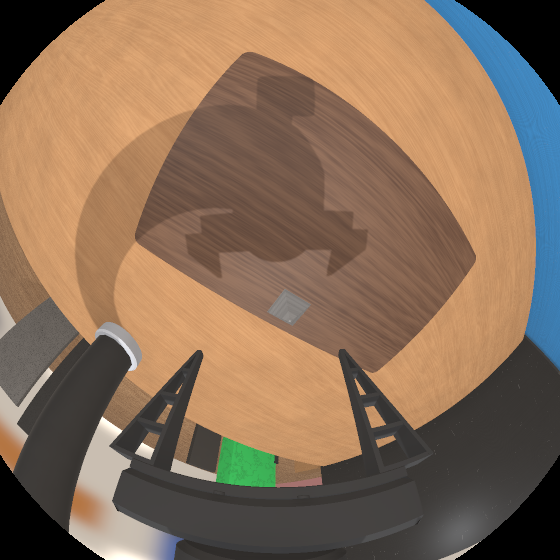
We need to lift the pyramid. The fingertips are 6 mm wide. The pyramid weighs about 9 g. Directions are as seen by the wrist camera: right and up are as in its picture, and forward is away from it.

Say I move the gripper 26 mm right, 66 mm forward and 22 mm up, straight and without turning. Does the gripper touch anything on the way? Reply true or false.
false

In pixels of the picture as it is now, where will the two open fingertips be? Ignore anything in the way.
(248, 312) and (345, 309)
